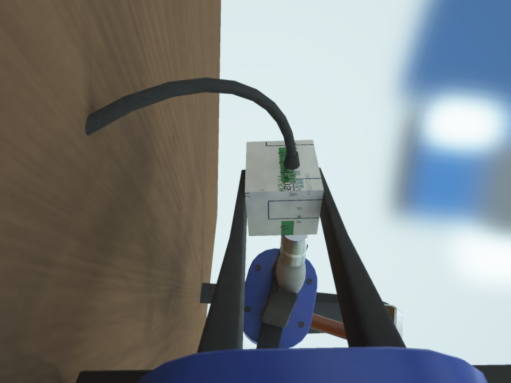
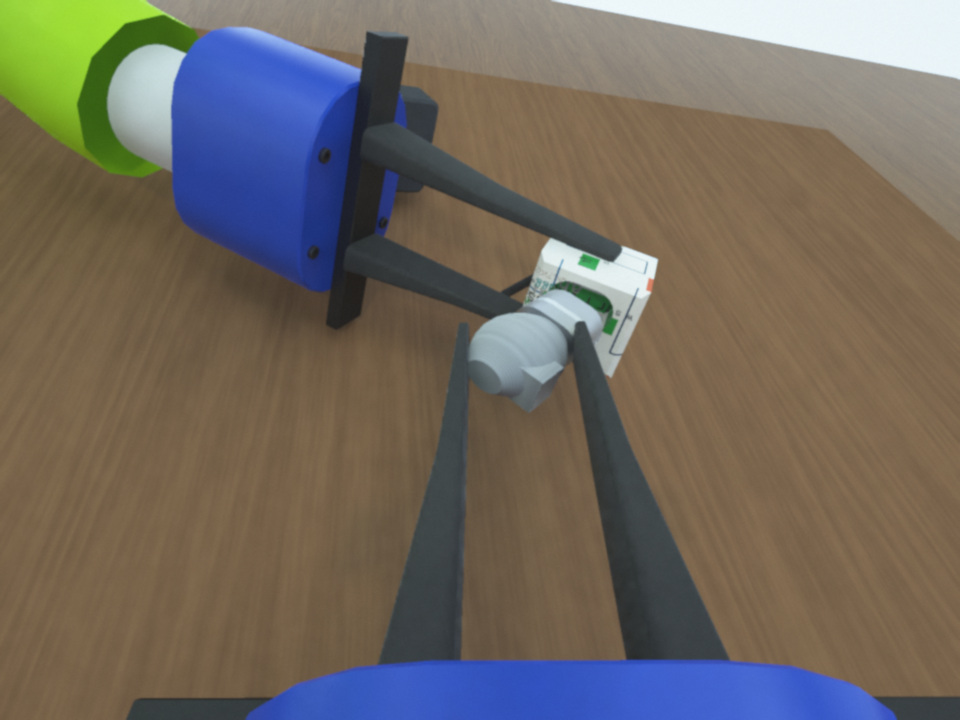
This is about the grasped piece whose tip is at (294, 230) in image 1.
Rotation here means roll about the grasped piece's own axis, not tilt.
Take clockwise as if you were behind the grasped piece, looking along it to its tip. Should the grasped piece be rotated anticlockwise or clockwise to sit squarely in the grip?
anticlockwise
